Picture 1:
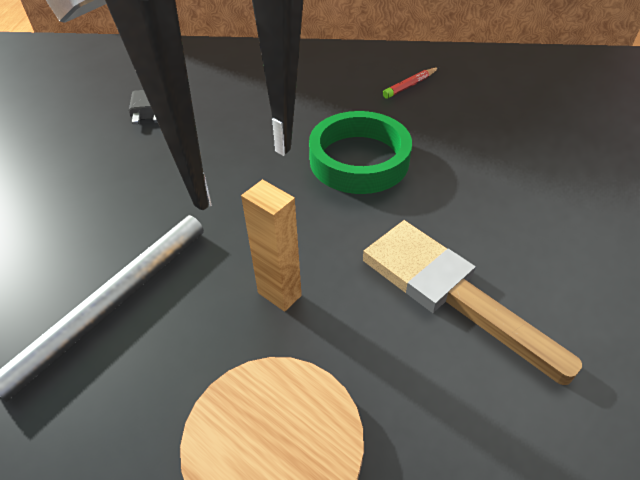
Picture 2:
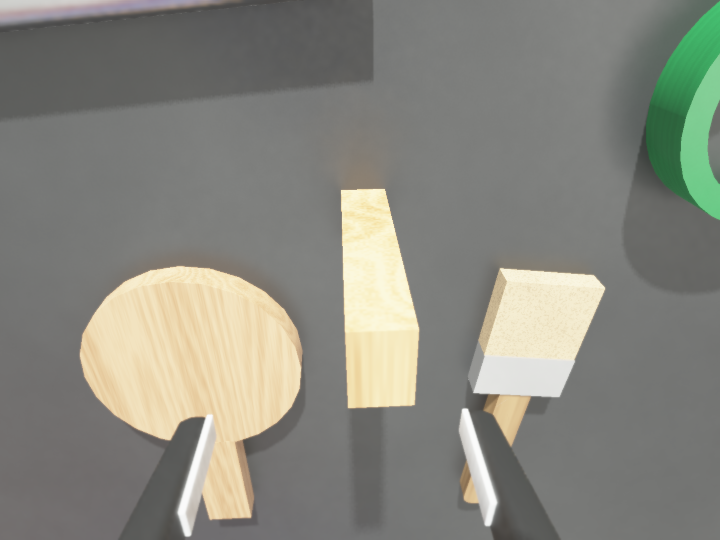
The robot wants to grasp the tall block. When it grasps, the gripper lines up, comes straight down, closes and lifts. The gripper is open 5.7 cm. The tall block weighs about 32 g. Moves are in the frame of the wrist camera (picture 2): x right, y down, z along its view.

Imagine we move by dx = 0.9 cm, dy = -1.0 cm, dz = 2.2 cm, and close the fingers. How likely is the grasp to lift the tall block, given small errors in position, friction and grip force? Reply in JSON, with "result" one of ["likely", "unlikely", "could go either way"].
{"result": "could go either way"}
